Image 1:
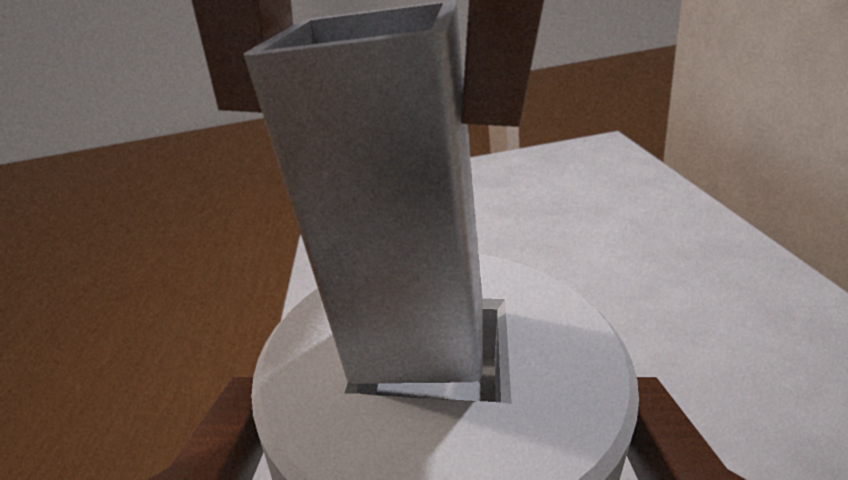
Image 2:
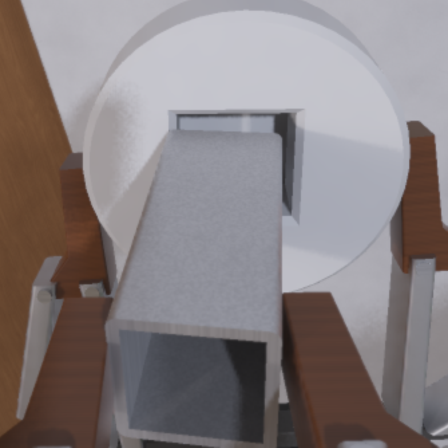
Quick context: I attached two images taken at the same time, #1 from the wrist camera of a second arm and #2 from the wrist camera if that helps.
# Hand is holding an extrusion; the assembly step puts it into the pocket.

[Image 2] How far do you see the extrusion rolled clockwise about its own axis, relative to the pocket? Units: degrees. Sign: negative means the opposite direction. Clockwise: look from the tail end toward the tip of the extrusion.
0
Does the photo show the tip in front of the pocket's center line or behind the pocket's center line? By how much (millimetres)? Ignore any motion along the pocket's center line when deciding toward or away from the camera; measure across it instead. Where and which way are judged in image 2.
Behind, 1 mm
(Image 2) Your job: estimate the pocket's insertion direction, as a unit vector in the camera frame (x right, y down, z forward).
[0.06, -0.42, 0.91]
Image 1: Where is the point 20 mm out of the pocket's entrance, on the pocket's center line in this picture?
(432, 273)
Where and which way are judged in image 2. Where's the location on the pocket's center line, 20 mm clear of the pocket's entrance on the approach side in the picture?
(238, 209)
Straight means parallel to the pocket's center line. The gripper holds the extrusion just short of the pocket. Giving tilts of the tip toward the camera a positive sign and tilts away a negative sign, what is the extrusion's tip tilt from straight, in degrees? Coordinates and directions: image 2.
+2°
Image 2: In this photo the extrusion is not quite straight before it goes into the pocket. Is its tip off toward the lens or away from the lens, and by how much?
Toward the lens, 2°
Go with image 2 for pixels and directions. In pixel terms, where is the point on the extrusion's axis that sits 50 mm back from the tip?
(204, 312)
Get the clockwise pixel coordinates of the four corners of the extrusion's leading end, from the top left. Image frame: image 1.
(370, 295), (482, 291), (482, 382), (344, 383)
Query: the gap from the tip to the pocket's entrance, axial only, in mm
3 mm
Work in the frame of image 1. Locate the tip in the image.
(419, 333)
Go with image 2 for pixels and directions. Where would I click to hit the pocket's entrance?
(235, 170)
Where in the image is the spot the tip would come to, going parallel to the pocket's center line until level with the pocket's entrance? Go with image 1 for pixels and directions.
(419, 344)
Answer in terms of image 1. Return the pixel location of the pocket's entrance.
(433, 341)
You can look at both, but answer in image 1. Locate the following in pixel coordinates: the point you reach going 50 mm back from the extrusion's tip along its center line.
(382, 134)
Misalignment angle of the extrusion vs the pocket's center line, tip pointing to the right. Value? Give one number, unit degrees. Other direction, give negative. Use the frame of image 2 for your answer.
6
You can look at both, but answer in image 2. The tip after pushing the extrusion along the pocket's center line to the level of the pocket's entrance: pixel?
(223, 174)
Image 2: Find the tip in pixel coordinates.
(224, 180)
